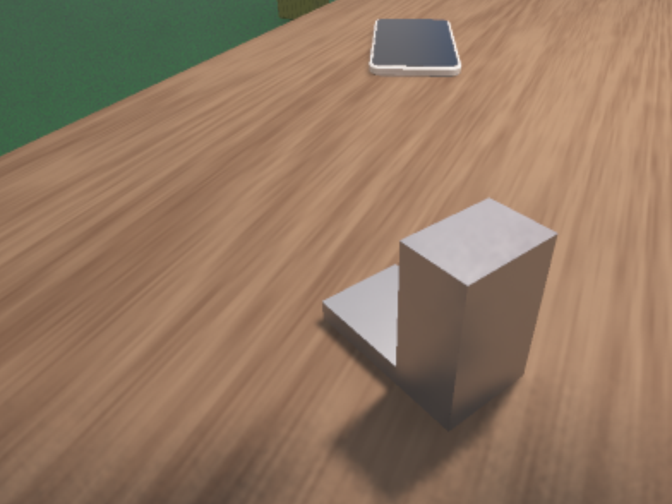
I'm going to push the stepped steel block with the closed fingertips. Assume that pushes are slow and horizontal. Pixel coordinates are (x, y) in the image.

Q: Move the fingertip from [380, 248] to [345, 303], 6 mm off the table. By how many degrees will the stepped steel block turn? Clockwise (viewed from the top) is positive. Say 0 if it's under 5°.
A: -17

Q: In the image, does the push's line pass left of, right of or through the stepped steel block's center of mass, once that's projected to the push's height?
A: Left of it

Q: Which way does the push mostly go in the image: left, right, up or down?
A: down
